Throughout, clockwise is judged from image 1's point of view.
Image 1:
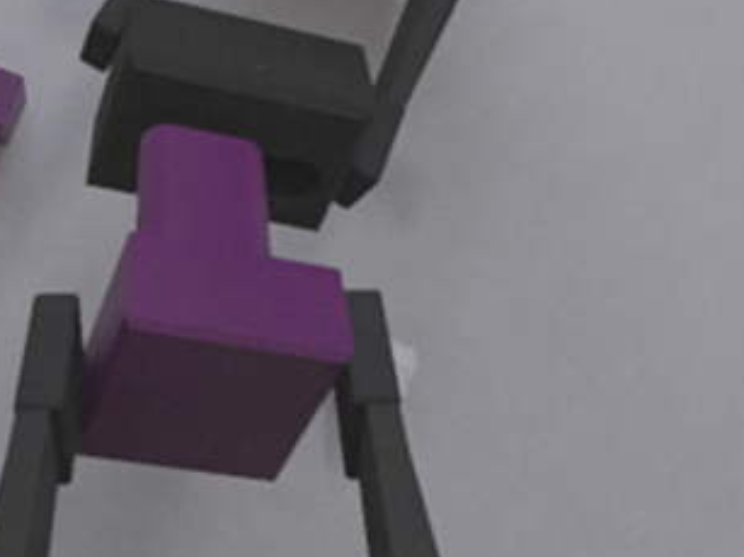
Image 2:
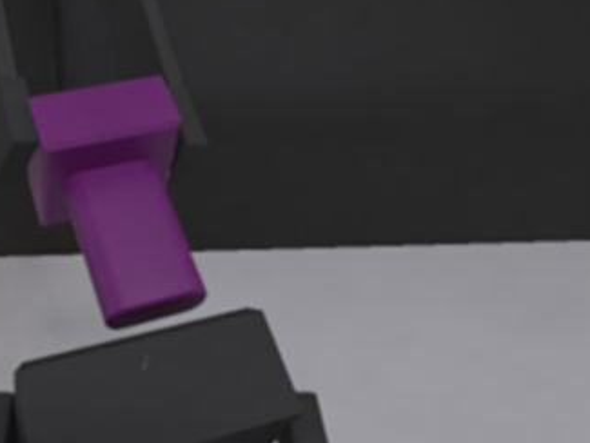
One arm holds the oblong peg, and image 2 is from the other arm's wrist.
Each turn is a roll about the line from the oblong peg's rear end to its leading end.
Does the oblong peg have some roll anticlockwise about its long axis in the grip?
no
